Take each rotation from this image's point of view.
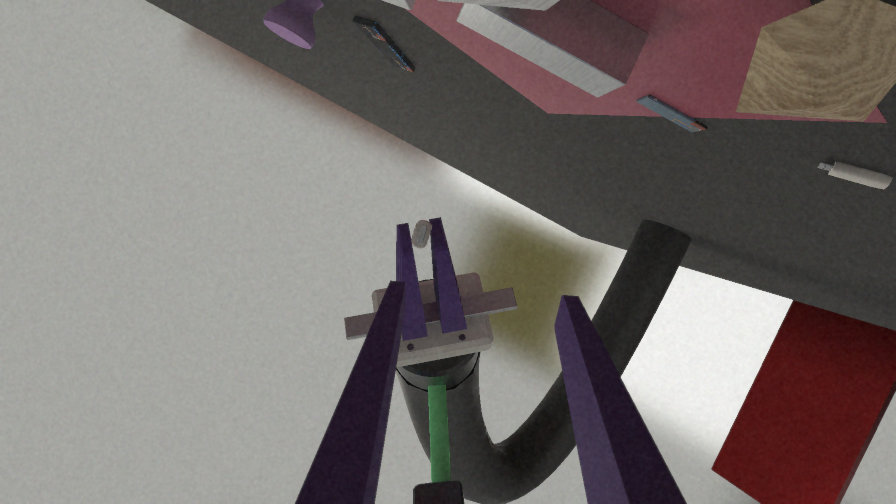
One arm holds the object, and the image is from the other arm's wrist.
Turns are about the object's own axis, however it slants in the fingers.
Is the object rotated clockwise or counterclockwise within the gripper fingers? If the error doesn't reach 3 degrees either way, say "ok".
clockwise
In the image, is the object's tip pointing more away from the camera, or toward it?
toward
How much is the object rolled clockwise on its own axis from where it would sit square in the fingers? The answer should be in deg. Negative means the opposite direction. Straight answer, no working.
26
